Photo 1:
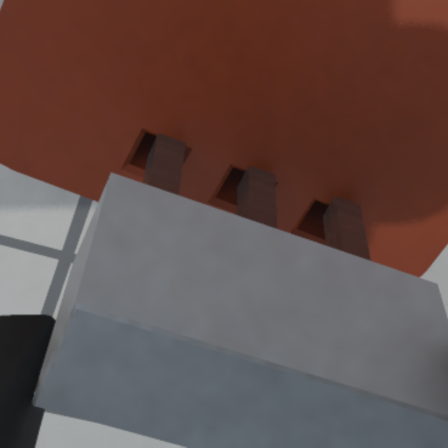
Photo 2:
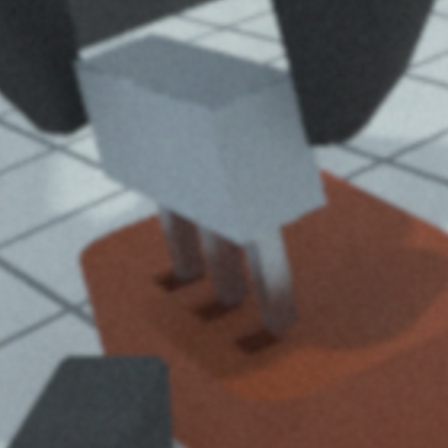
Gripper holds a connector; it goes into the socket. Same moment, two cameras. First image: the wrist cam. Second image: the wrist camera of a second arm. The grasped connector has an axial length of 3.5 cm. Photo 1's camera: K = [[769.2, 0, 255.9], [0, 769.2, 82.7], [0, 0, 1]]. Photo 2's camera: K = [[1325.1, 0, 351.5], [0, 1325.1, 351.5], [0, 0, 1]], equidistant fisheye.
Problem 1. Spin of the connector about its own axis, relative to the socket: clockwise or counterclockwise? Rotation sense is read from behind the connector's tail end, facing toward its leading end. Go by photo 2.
counterclockwise
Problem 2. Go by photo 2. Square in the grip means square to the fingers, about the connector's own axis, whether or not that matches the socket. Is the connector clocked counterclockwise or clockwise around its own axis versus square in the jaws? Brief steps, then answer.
Across its leading end, its midline runs from [223, 301] to [244, 291]
Square in the fingers, that would run from [226, 302] to [240, 290]
So it's rolled about 24° clockwise
Answer: clockwise
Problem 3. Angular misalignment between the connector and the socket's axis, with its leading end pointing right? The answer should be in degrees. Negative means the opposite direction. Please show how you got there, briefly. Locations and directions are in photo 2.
Leading end at [233, 296]
30 mm back along its center line: [185, 98]
If it were straight, that would be at [193, 97]
The difference has a component of 8.3 px left
At about 7.67 px/mm, that's 8.3 / 7.67 = 1.1 mm
Its tail end leans asin(1.1 / 30) = 2° that way, so its leading end points right
Answer: 2
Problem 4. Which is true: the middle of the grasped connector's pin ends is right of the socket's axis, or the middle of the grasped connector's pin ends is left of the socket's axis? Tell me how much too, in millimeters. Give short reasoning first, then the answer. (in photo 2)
Leading end at [233, 296], socket at [215, 305]
Gap along the axis ≈ 0.5 mm
Pushed straight in, it lands at [234, 299]
Its miss has a component of 19.7 px right
Scale that way ≈ 7.13 px/mm
Offset = 19.7 / 7.13 = 2.8 mm
Answer: right, 2.8 mm
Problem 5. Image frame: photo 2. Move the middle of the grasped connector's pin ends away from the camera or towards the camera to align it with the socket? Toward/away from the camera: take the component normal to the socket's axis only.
towards
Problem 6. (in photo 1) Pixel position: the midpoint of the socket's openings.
[242, 192]
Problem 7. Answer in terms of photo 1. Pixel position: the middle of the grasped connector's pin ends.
[256, 180]
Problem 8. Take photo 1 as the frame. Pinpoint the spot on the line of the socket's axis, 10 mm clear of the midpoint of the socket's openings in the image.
[244, 244]
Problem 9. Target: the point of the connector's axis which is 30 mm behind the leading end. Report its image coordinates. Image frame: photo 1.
[257, 374]
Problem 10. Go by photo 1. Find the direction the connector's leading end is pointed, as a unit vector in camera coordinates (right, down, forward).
[0.00, -0.49, 0.87]
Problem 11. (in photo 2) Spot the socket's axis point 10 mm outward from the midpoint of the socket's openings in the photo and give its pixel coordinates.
[202, 242]
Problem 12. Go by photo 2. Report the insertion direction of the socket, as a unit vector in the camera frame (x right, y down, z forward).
[0.13, 0.84, 0.52]
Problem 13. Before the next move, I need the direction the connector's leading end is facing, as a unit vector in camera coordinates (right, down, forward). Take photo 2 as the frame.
[0.17, 0.84, 0.51]
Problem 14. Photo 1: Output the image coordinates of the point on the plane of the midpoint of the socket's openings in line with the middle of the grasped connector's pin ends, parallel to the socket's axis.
[256, 178]
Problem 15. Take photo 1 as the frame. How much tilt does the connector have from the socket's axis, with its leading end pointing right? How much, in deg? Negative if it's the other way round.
2
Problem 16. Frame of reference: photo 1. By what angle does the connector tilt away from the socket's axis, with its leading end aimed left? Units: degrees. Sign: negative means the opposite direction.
-2
